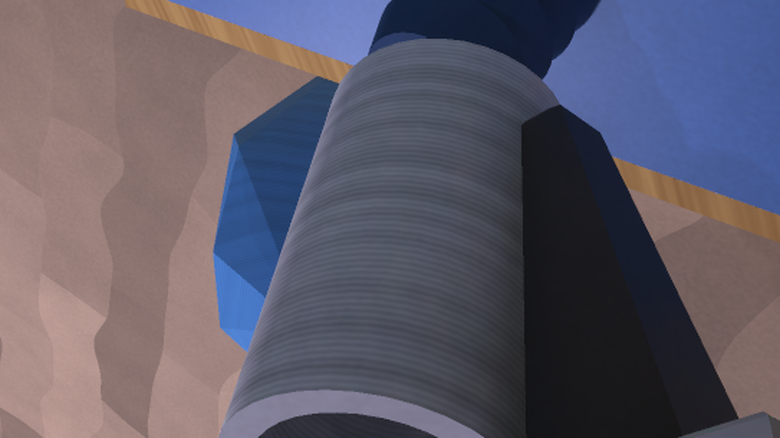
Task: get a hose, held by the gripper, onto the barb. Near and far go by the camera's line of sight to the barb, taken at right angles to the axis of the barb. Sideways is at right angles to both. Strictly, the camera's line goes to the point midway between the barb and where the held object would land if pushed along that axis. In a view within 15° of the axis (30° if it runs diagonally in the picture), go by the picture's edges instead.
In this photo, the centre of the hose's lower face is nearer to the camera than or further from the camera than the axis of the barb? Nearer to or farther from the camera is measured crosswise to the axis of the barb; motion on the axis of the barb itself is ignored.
Nearer

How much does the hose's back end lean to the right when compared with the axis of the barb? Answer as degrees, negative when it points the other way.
18

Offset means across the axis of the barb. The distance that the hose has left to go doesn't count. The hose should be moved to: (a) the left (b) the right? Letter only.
a

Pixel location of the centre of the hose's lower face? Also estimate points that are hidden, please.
[448, 130]

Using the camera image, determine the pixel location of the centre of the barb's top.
[423, 90]

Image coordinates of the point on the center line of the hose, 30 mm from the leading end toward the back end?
[387, 420]

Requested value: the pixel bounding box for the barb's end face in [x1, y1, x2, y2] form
[365, 32, 484, 146]

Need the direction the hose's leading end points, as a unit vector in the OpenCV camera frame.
[0.20, -0.63, 0.75]

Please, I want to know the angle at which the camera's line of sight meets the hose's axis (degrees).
44°

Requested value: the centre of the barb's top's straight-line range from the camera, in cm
10.5 cm

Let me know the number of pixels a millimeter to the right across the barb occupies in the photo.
10.5

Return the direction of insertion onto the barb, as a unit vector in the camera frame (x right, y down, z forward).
[0.52, -0.53, 0.67]

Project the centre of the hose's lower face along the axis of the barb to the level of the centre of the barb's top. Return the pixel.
[468, 106]

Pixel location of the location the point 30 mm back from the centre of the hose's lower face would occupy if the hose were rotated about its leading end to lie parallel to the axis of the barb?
[255, 368]
